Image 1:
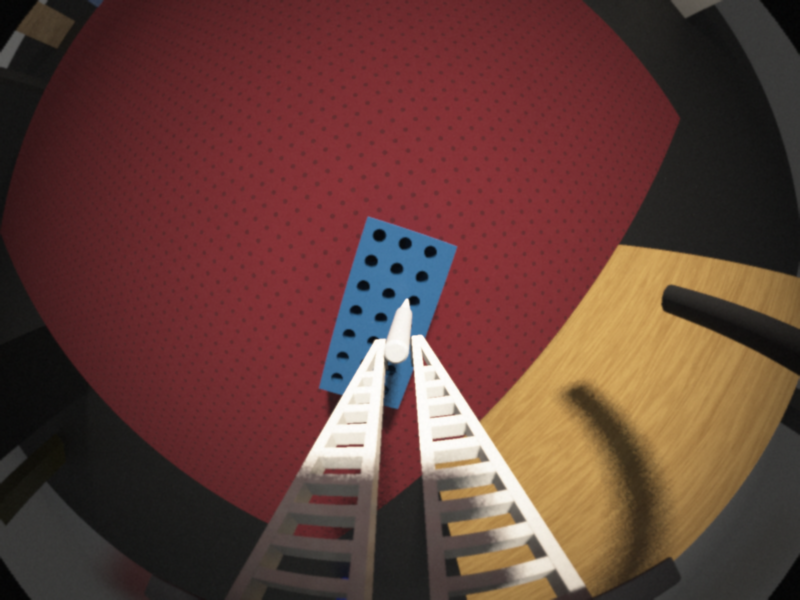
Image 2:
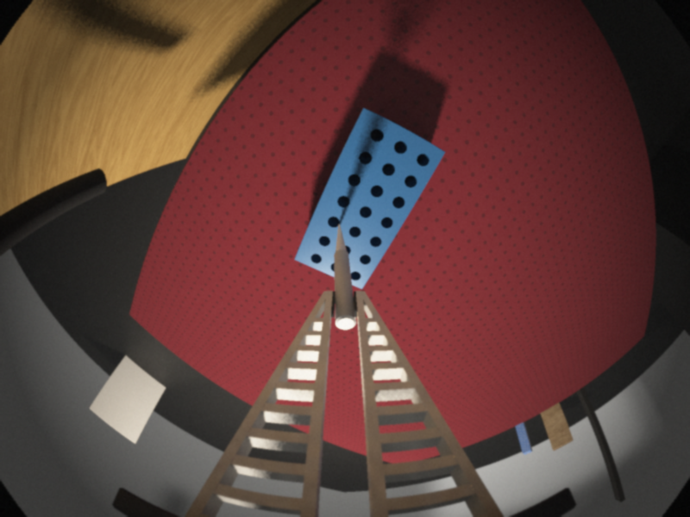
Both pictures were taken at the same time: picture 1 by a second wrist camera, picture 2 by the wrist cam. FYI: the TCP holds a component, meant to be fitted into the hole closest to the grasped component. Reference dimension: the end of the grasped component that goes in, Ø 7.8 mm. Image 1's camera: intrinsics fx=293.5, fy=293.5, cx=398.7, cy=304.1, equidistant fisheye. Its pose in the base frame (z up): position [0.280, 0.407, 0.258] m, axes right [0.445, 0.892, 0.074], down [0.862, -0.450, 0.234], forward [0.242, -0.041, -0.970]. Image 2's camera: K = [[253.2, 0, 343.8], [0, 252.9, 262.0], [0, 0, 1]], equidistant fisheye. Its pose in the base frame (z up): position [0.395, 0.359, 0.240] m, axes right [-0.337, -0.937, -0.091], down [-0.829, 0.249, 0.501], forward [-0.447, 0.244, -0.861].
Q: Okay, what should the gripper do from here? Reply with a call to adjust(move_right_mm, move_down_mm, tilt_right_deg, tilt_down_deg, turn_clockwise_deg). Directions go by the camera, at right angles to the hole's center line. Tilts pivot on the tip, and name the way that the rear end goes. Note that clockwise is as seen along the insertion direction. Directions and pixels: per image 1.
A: adjust(4.9, 1.8, 8, 2, 0)
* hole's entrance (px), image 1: (413, 302)
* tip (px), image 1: (407, 299)
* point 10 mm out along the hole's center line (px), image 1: (415, 305)
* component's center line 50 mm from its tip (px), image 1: (403, 316)
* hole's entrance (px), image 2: (333, 222)
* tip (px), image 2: (339, 225)
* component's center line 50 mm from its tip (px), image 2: (341, 257)
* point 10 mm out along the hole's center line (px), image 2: (332, 226)
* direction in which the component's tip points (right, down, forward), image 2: [-0.04, -0.54, 0.84]
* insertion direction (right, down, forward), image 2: [0.09, -0.50, 0.86]
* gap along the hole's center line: 0.3 mm
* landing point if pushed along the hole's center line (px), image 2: (339, 225)
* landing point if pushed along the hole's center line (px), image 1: (407, 299)
